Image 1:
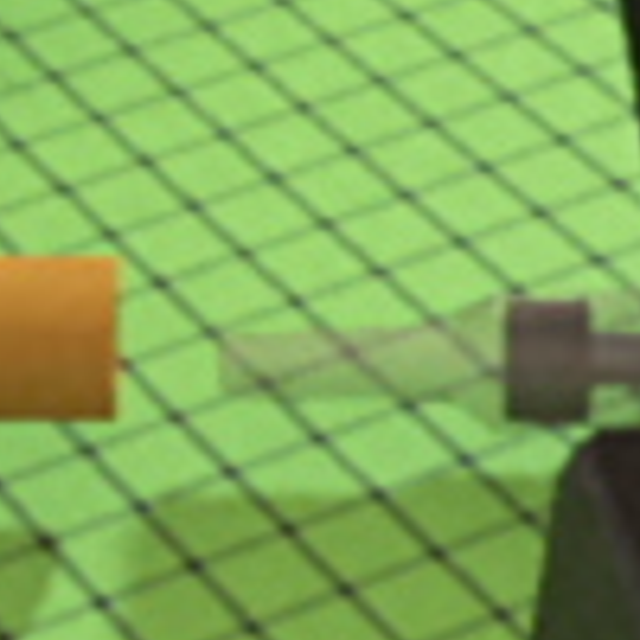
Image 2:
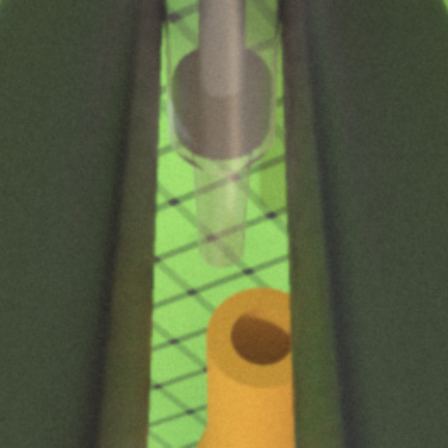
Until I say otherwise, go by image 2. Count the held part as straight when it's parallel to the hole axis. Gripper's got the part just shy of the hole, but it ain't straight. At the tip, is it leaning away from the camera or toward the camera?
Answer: Away
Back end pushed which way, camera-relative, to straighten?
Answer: Away from the camera.
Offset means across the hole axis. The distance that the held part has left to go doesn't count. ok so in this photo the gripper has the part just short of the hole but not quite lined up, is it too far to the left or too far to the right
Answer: too far to the left
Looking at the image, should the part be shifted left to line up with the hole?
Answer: No
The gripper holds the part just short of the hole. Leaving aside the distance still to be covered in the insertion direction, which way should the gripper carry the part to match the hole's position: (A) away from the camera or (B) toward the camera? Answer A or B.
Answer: B
